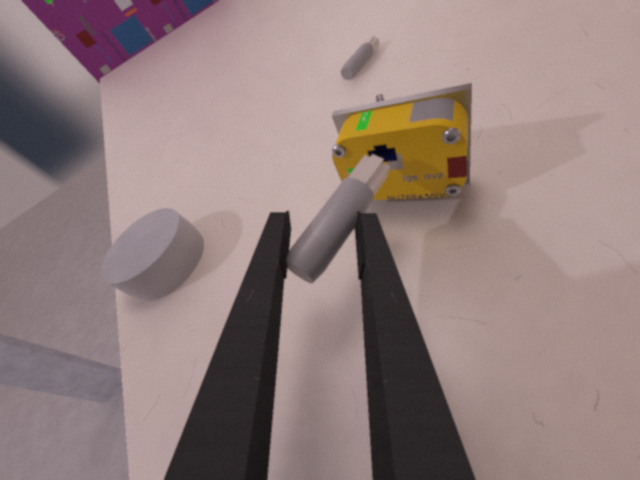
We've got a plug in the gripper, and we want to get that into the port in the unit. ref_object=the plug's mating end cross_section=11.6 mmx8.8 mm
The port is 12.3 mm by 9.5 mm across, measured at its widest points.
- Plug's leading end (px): [376, 165]
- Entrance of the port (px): [382, 155]
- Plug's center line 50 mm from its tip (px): [309, 257]
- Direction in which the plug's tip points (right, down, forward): [0.55, -0.76, 0.35]
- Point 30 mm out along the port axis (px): [369, 206]
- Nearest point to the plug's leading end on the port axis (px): [378, 170]
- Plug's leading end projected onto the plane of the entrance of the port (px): [380, 151]
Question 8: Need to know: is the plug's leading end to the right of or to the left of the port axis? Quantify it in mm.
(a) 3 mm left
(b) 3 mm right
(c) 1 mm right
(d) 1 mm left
d
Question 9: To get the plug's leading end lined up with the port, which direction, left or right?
Right
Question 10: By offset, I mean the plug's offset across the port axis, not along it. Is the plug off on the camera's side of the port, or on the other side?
the camera's side
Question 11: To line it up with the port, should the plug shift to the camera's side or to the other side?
the other side
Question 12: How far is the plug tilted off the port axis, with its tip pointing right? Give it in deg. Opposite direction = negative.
17
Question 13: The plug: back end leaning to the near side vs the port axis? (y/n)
No
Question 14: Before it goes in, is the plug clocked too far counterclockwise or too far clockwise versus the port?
clockwise
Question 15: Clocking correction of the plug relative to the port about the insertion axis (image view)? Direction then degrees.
CCW 21 deg
